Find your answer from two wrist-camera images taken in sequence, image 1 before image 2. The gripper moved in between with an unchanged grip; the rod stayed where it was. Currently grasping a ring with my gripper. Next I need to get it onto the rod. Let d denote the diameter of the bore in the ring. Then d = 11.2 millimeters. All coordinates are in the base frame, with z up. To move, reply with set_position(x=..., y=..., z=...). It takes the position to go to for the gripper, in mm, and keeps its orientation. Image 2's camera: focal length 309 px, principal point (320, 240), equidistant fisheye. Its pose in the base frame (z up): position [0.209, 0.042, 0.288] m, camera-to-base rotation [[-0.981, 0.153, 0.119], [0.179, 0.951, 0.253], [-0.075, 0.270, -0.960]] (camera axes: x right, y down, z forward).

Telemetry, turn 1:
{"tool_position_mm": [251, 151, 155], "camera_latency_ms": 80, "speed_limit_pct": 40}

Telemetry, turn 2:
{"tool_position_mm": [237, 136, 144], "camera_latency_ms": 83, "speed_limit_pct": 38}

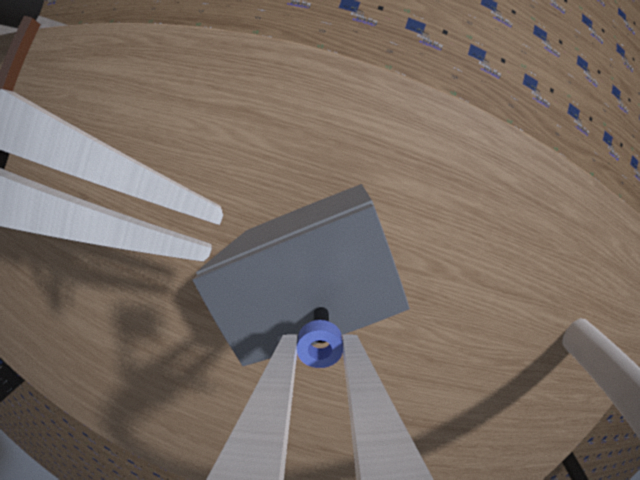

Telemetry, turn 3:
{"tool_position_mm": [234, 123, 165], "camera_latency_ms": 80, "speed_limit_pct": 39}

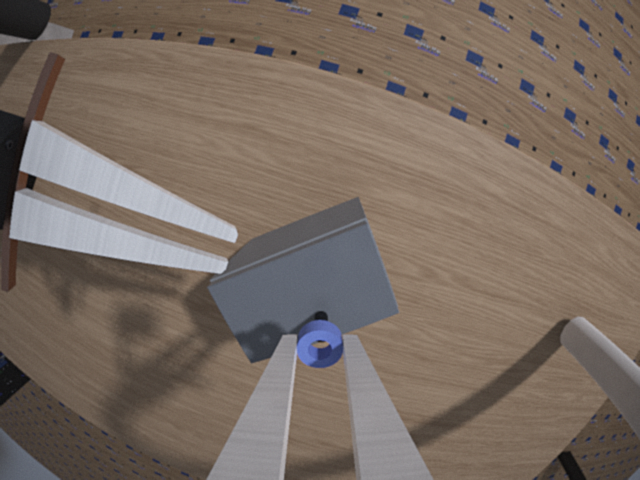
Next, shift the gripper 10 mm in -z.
set_position(x=234, y=123, z=155)
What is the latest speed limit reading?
39%
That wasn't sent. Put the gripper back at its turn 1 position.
set_position(x=251, y=151, z=155)
